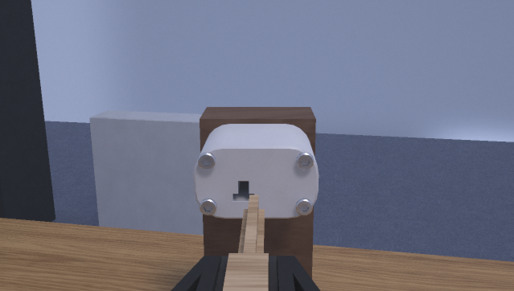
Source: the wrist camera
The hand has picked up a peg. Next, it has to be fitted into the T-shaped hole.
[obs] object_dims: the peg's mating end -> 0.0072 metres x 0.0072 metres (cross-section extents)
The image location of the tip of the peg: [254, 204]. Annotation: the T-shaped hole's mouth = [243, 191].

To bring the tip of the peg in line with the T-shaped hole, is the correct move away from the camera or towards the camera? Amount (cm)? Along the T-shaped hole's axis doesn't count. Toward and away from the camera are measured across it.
away, 0.31 cm

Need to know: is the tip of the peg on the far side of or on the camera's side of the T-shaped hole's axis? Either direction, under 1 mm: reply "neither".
camera's side

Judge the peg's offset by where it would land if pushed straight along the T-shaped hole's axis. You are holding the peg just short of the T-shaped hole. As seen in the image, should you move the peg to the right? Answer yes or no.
No

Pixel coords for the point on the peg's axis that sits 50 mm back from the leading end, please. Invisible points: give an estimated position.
[248, 274]

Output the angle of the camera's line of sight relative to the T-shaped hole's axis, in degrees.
19 deg

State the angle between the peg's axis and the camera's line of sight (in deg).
21 deg

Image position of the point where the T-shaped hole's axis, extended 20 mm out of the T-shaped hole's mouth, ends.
[241, 210]

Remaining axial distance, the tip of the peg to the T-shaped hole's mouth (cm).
2.14 cm

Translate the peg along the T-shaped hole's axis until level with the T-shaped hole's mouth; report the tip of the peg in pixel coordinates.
[255, 184]
